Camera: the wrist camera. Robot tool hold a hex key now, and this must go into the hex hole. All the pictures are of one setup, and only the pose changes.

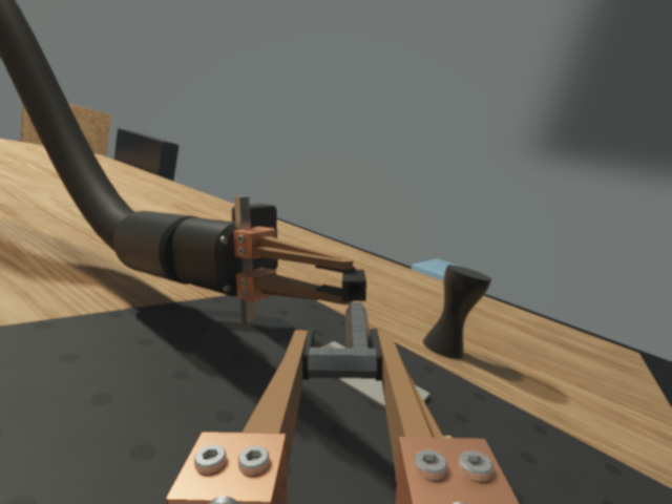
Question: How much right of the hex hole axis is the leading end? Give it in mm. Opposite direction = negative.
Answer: 0

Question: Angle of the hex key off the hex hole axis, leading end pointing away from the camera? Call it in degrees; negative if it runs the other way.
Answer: 0

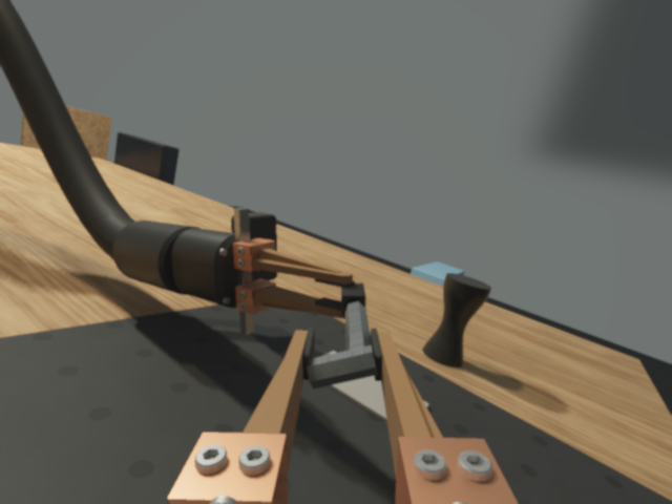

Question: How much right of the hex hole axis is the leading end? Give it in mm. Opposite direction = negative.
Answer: +1

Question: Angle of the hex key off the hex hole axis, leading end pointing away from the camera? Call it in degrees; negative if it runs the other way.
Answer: 0
